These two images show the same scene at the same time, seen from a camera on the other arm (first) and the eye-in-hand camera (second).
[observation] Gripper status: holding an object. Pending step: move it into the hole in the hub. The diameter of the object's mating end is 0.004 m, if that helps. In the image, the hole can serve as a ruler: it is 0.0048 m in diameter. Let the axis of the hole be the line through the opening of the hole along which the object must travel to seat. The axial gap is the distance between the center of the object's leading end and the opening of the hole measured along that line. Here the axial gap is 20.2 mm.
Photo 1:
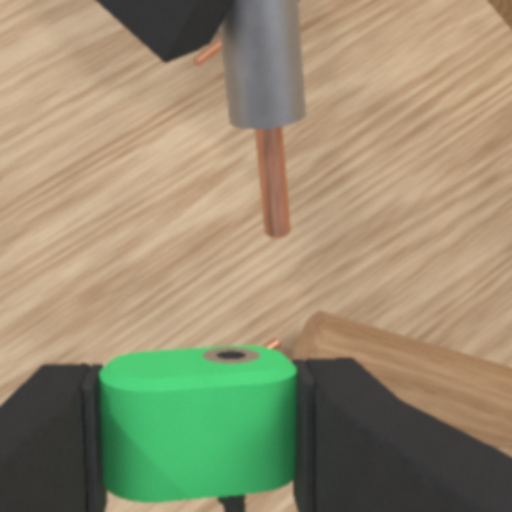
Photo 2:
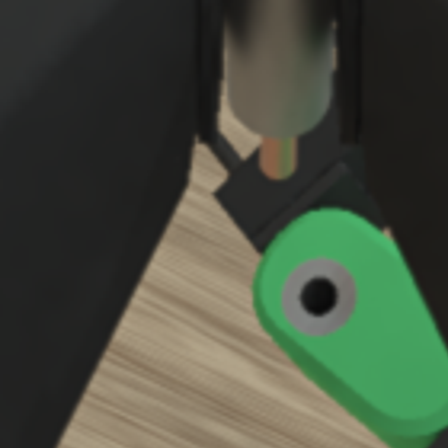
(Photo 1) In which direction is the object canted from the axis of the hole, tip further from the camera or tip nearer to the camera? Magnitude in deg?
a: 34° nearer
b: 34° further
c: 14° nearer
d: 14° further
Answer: d
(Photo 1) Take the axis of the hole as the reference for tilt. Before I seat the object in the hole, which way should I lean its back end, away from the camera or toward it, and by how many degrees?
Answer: Away from the camera, by 14 degrees.
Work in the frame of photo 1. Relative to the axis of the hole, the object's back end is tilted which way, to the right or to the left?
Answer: left
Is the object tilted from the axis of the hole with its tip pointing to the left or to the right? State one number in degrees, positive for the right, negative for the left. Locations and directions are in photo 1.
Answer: 5
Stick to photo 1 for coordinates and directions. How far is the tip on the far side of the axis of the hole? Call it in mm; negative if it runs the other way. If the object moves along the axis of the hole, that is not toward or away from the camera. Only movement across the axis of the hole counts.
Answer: -5.0
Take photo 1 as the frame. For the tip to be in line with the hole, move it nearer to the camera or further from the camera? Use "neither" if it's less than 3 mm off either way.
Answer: further
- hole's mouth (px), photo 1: (231, 355)
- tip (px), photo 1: (278, 235)
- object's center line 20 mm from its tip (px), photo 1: (266, 104)
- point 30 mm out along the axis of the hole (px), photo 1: (230, 167)
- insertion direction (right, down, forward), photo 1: [0.01, 0.98, 0.20]
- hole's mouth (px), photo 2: (319, 296)
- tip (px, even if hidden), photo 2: (278, 164)
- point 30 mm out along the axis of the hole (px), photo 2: (253, 210)
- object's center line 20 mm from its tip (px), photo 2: (278, 81)
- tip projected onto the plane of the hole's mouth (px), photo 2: (319, 225)
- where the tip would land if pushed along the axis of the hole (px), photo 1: (276, 364)
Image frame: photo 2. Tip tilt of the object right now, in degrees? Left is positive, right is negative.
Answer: +15°
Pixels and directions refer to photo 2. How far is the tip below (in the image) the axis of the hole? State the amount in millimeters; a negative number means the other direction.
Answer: -8.7
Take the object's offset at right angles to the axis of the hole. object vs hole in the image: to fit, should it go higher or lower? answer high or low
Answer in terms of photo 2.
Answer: low
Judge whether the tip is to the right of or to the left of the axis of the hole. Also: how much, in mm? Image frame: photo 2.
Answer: 0.2 mm right
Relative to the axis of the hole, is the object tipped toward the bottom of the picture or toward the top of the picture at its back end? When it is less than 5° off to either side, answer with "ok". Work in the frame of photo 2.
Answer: ok
